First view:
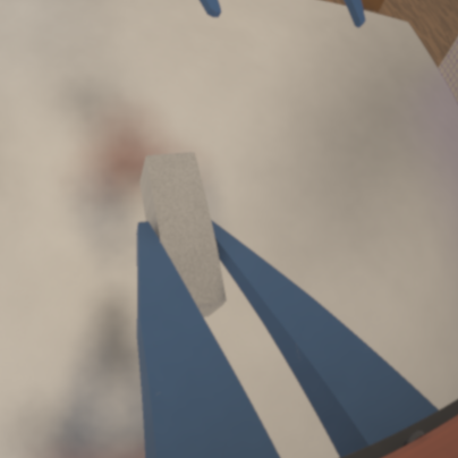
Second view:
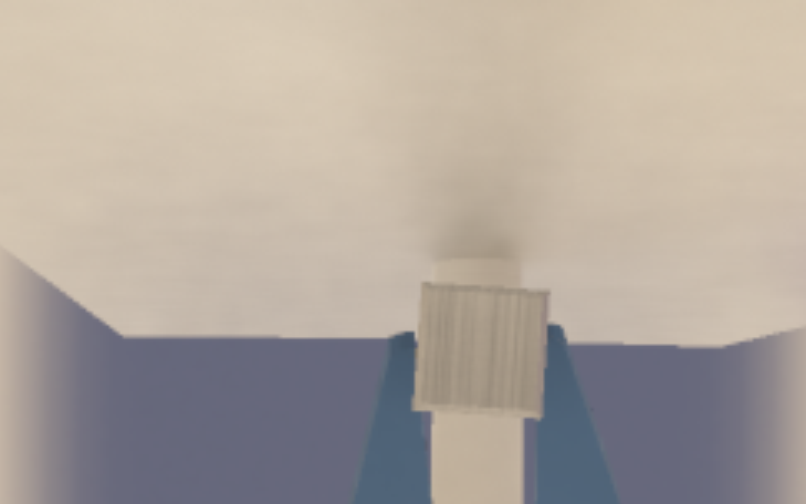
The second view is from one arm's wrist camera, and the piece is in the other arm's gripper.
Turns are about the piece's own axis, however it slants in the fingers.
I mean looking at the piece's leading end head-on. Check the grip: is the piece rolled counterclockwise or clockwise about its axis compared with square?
clockwise
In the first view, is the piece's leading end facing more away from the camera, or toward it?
away
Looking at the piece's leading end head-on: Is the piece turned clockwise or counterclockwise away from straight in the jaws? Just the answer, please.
clockwise
